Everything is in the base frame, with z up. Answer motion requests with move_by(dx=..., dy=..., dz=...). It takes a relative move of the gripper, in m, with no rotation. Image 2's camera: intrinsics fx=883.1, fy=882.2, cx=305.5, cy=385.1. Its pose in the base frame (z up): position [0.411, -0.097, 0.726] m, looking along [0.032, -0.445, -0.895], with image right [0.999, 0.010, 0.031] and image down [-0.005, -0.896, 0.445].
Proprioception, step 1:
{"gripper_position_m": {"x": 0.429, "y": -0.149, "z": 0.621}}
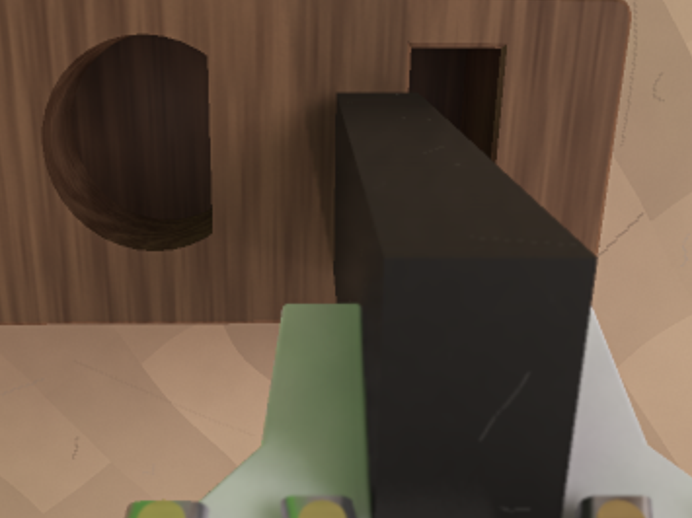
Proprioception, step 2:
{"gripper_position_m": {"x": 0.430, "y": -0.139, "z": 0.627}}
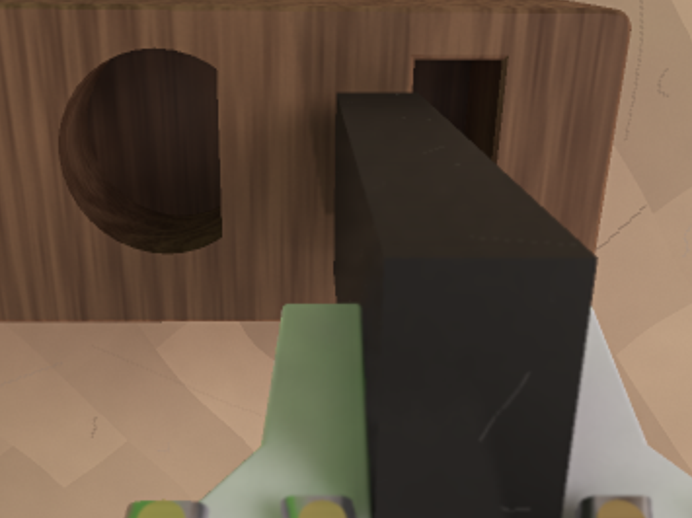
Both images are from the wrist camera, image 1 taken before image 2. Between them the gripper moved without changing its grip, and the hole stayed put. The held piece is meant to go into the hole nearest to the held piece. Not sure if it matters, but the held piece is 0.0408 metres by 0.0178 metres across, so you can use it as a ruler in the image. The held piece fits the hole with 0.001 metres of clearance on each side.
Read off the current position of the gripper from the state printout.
{"x": 0.430, "y": -0.139, "z": 0.627}
